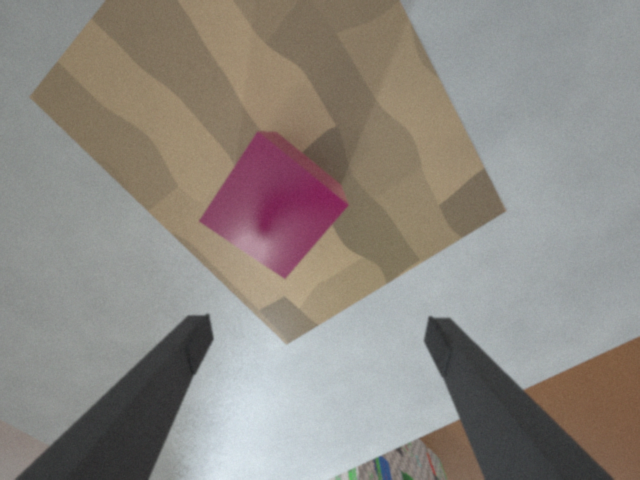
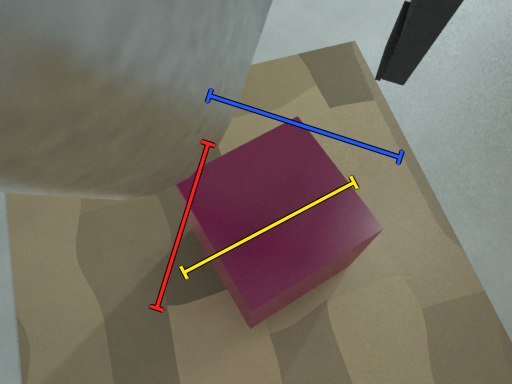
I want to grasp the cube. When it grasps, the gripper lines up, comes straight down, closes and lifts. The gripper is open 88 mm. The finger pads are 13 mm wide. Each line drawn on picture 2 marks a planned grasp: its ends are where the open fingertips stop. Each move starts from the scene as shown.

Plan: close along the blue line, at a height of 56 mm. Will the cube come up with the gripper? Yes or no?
No

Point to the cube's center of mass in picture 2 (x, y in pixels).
[272, 228]

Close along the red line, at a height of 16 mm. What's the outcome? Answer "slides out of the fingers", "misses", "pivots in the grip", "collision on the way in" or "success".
slides out of the fingers
